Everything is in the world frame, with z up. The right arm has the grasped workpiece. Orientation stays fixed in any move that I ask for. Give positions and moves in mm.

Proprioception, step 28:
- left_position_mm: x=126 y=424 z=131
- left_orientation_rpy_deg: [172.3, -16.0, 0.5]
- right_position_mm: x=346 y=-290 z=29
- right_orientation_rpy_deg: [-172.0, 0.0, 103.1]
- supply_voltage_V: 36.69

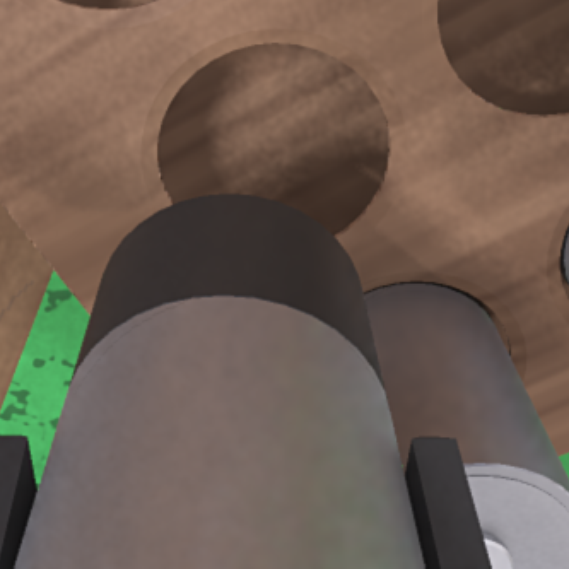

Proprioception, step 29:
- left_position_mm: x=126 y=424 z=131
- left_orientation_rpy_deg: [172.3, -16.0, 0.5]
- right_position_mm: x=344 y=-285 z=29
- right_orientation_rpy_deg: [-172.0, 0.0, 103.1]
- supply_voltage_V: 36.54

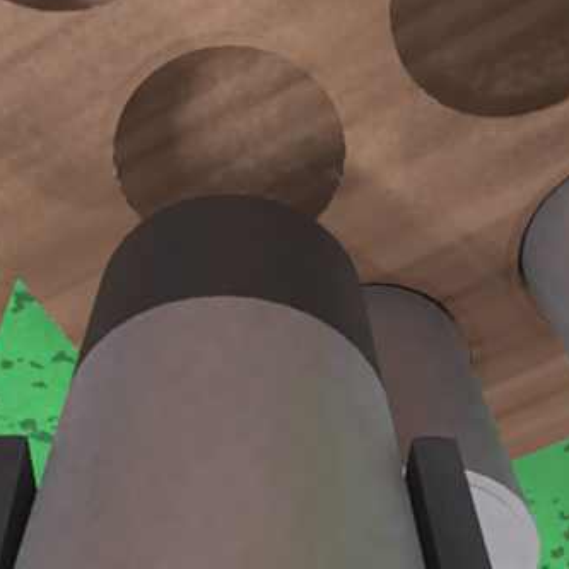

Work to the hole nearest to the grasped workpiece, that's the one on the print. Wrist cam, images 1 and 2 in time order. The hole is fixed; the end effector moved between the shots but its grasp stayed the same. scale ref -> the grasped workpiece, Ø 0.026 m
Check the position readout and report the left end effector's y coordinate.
424
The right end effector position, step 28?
x=346 y=-290 z=29
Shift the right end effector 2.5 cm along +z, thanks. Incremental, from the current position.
x=0 y=0 z=25
